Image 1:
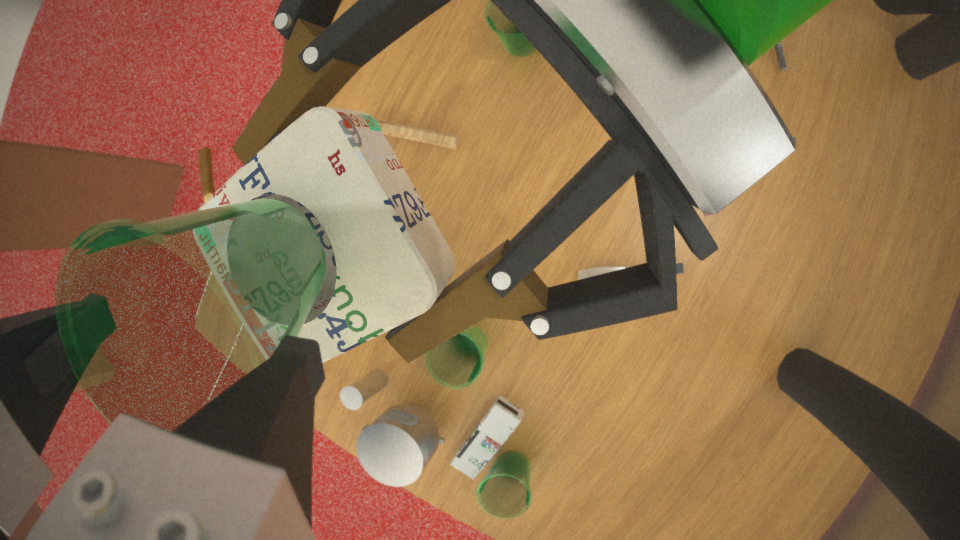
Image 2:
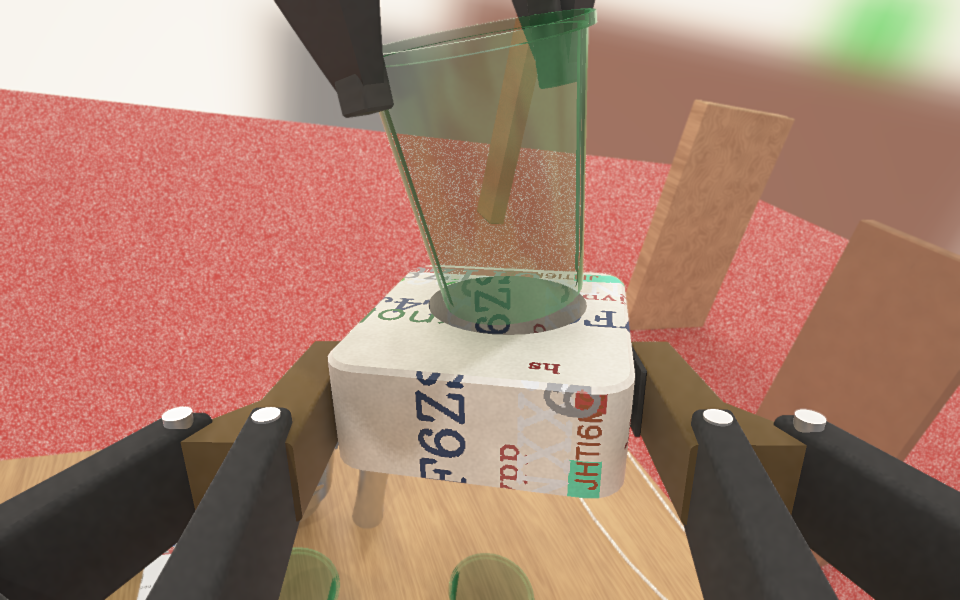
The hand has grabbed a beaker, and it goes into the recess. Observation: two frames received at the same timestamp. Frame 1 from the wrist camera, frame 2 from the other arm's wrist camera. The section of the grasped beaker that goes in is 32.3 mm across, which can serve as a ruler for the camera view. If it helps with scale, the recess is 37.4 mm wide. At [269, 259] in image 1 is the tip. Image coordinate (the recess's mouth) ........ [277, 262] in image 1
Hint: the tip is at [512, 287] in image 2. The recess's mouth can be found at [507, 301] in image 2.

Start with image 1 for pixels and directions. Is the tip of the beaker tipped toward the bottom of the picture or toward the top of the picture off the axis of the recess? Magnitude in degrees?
Up, 6 deg

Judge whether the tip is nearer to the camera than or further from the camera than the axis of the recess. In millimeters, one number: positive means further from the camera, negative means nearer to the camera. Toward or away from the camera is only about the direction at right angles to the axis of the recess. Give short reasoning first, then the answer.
Image 1: tip at [269, 259], recess at [277, 262]
Image 2: tip at [512, 287], recess at [507, 301]
Let g be the gap along the axis, d the offset away from image 1's camera, and s the offset downward in image 1
s ≈ -1.7 mm
In image 1 it looks 1.7 mm out along the axis: 0.63 g + 0.78 d + 0.01 s = 1.7
In image 2 it looks 3.3 mm out along the axis: 0.93 g + 0.35 d + 0.1 s = 3.3
Solving: g = 4.2 mm, d = -1.2 mm
Answer: -1.2

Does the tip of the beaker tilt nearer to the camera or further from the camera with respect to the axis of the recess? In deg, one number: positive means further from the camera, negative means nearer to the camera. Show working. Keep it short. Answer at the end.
If it were straight, the beaker would be seen about 40° from end-on
It's seen about 30° from end-on
Its rear end leans 40 - 30 = 10° nearer to the camera, so its tip points further from the camera
Answer: 10
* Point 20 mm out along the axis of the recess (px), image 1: [231, 285]
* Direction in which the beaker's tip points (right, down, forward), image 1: [-0.05, -0.32, 0.95]
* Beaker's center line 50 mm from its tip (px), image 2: [475, 56]
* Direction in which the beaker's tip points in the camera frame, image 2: [0.17, 0.86, 0.48]
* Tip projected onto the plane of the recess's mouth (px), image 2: [512, 304]
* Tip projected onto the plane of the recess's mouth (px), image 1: [277, 255]

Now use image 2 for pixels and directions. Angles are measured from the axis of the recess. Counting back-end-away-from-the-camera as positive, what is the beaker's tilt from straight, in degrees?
-8 degrees

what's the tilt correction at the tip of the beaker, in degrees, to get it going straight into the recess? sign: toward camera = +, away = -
+8°
